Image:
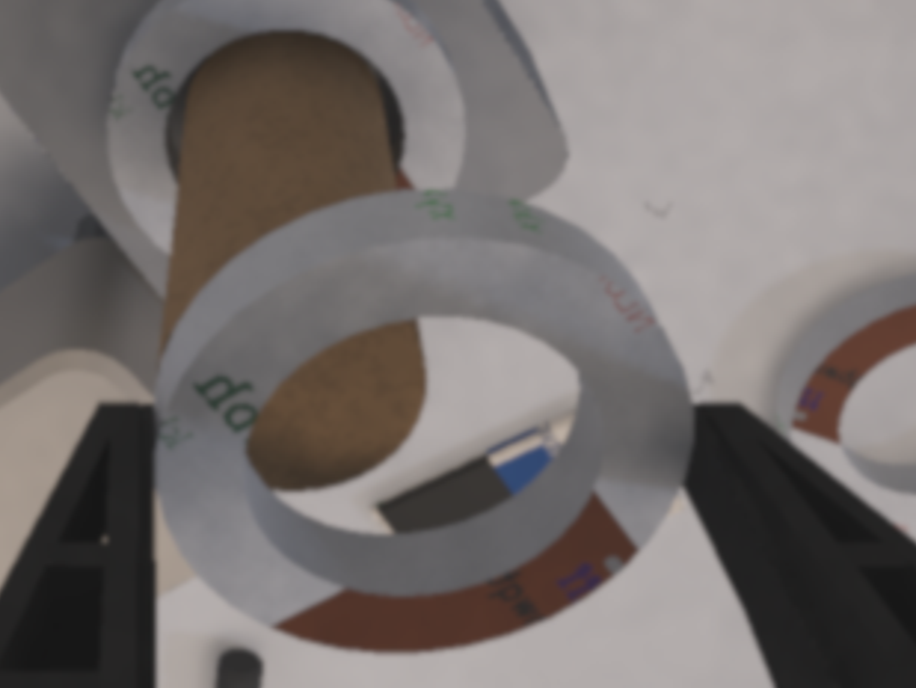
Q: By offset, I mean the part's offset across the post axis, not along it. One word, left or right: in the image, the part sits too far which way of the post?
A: right
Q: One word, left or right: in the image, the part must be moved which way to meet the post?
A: left
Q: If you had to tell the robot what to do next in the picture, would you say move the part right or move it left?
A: I'd say move it left.
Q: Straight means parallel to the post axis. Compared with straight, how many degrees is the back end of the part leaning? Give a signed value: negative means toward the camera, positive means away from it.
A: +3°
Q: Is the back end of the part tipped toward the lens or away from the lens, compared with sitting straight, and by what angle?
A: Away from the lens, 3°
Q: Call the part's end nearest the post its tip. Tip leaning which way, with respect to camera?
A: Toward the camera.
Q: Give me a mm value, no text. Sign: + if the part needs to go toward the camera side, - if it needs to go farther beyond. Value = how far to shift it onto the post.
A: -2.2
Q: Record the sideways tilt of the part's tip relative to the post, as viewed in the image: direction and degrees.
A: Left, 5°
